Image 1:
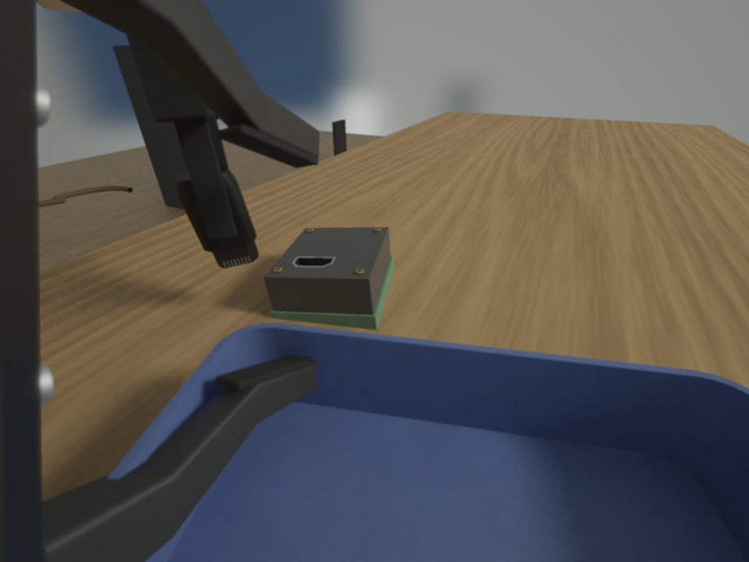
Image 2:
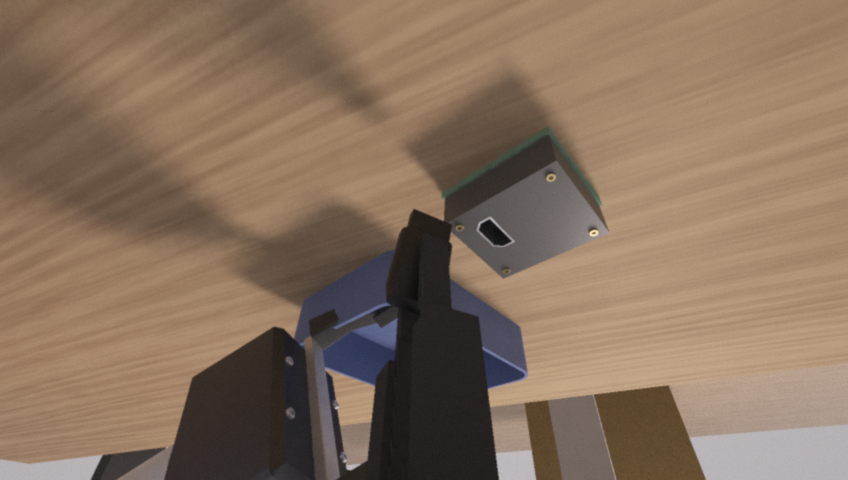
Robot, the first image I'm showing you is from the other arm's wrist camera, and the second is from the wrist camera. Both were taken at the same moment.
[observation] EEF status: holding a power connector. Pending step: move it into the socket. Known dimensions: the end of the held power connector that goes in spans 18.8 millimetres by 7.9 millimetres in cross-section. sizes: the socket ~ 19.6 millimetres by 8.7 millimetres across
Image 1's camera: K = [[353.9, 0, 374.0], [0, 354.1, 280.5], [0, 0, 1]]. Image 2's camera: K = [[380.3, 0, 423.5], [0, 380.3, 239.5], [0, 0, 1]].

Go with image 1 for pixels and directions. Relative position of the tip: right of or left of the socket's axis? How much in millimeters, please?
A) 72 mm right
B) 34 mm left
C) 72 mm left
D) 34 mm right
B

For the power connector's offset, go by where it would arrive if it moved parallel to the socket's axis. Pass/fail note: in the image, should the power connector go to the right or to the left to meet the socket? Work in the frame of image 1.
To the right

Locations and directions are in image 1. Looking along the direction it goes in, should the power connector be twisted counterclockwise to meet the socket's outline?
No.

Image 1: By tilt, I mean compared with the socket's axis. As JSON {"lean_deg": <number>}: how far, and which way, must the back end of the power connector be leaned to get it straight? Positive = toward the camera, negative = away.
{"lean_deg": -7}

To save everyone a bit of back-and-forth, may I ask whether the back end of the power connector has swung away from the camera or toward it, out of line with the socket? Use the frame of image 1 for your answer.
Toward

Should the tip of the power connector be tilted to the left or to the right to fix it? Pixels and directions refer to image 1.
The tip should be tilted to the left.

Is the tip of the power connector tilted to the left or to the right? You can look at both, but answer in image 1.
The tip is tilted to the right.
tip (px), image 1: [239, 261]
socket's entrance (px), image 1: [312, 261]
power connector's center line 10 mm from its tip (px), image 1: [231, 243]
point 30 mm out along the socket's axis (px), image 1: [301, 204]
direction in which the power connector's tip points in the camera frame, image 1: [0.10, 0.77, 0.63]
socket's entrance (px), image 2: [493, 234]
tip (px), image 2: [429, 221]
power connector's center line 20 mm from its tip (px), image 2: [422, 256]
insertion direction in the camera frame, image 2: [0.07, -0.72, 0.69]
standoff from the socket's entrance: 8 mm
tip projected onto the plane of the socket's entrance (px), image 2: [430, 209]
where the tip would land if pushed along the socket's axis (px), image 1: [243, 275]
